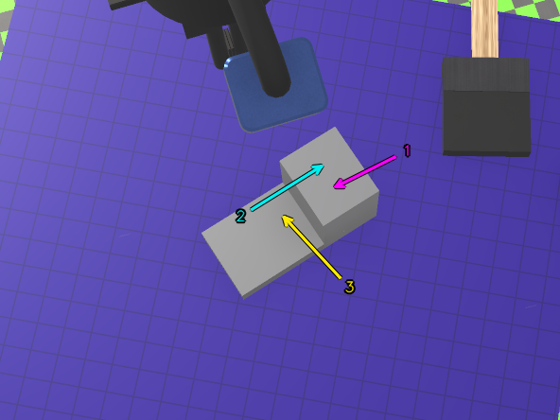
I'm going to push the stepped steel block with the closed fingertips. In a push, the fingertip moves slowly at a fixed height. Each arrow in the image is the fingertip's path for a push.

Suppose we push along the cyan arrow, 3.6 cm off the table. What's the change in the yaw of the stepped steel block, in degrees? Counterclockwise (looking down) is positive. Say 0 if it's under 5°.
-31
